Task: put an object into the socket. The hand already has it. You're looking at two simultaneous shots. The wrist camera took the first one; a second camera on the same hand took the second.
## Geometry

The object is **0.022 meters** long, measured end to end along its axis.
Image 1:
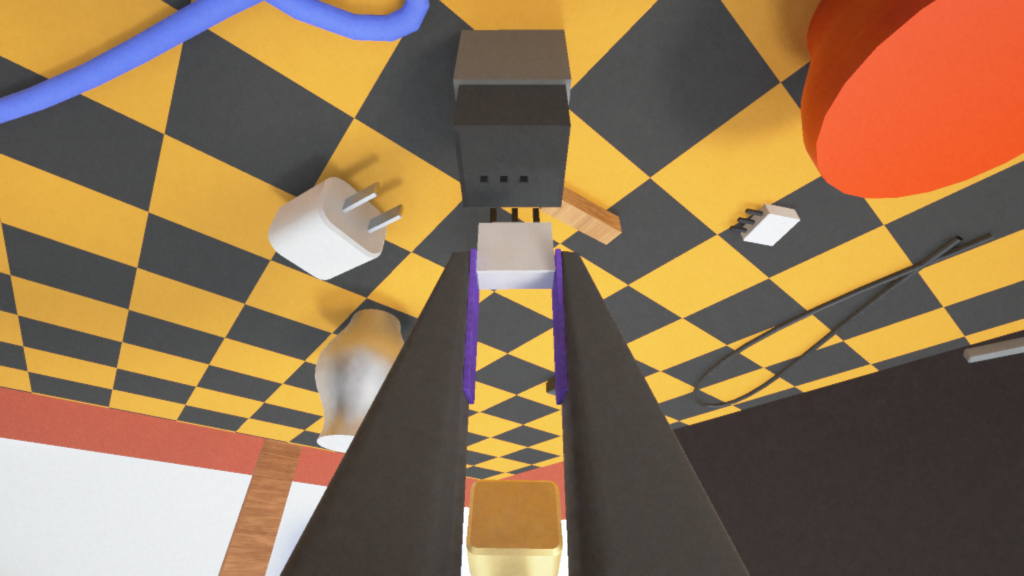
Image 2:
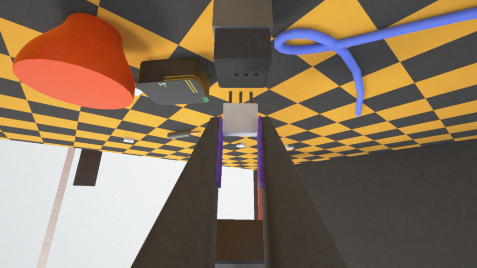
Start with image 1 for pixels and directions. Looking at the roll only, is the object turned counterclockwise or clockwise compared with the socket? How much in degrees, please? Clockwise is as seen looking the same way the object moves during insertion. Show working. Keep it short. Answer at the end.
Across its tip, its midline runs from (490, 210) to (538, 210)
Matched to the socket, that would run from (490, 210) to (538, 210)
So it's rolled about 0°
So: 0°

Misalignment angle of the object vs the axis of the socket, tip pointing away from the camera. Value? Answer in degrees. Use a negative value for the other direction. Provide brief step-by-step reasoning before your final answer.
If it were straight, the object would be seen about 43° from end-on
It's seen about 41° from end-on
Its tail end leans 43 - 41 = 2° toward the camera, so its tip points away from the camera
So: 2

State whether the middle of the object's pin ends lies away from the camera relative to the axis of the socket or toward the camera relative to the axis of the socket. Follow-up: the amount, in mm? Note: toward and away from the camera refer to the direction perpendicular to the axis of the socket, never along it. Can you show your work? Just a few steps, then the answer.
Image 1: tip at (514, 210), socket at (503, 179)
Image 2: tip at (240, 92), socket at (246, 74)
Let g be the gap along the axis, d the offset away from image 1's camera, and s the offset to the right in image 1
s ≈ 2.9 mm
In image 1 it looks 7.1 mm out along the axis: 0.64 g + 0.77 d - 0.02 s = 7.1
In image 2 it looks 8.1 mm out along the axis: 0.83 g - 0.56 d - 0.03 s = 8.1
Solving: g = 10.3 mm, d = 0.7 mm
So: away, 0.7 mm

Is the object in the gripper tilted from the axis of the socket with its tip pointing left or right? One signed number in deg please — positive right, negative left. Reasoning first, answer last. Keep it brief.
Tip at (514, 210)
20 mm back along its center line: (515, 273)
If it were straight, that would be at (514, 275)
The difference has a component of 1.4 px right
At about 4.7 px/mm, that's 1.4 / 4.7 = 0.3 mm
Its tail end leans asin(0.3 / 20) = 1° that way, so its tip points left
So: -1

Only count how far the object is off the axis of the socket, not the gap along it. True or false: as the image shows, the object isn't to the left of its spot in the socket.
True

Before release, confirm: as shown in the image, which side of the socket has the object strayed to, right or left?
Right
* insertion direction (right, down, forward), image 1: [0.01, -0.81, 0.59]
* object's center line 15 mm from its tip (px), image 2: (240, 120)
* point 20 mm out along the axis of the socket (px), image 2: (246, 110)
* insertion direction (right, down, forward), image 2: [0.01, -0.95, 0.30]
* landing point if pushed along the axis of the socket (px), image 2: (240, 74)
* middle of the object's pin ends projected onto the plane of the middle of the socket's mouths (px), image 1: (514, 182)

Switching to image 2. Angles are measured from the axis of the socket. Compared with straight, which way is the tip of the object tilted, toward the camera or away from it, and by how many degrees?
Toward the camera, 2°

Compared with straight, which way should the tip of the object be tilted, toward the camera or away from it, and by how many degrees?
Away from the camera, 2°
